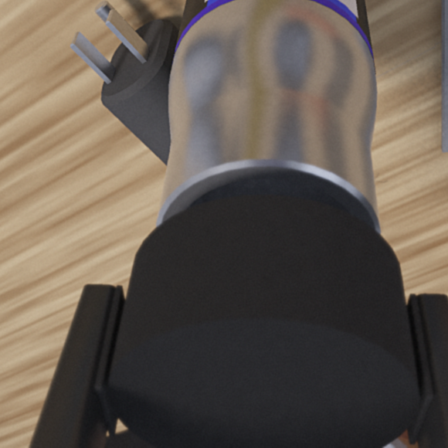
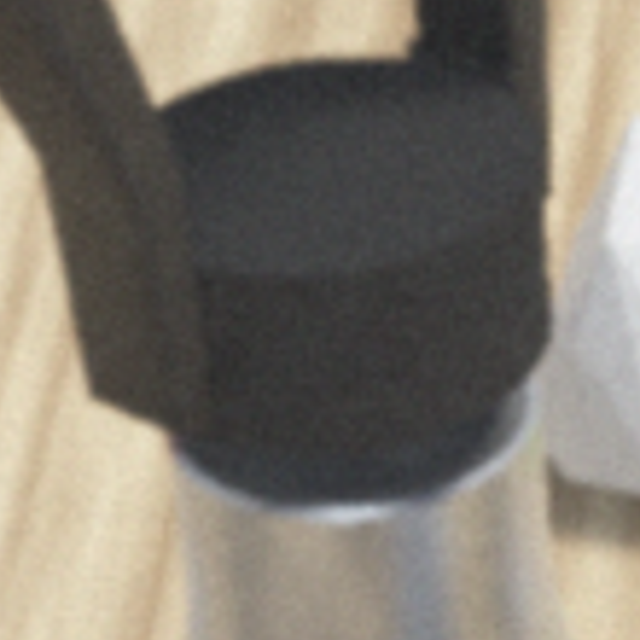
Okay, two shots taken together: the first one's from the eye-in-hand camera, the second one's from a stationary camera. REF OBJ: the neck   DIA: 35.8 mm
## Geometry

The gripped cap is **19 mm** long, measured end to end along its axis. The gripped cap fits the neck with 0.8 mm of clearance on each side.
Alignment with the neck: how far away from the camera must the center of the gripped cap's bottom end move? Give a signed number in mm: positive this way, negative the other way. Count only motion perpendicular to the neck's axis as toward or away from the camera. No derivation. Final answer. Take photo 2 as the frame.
0

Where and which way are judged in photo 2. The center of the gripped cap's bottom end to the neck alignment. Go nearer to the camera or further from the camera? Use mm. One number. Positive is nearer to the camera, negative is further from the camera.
0
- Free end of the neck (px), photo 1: (267, 244)
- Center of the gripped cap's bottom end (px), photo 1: (266, 285)
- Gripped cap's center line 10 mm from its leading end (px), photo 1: (264, 344)
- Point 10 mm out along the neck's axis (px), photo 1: (265, 296)
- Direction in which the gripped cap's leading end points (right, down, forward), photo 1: [0.03, -0.68, 0.73]
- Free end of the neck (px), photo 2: (350, 406)
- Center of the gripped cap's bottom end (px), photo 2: (339, 337)
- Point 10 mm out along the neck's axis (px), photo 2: (341, 318)
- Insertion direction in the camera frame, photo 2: [0.11, 0.84, 0.53]
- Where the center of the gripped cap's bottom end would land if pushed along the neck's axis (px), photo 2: (346, 405)
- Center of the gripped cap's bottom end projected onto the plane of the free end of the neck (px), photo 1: (267, 246)
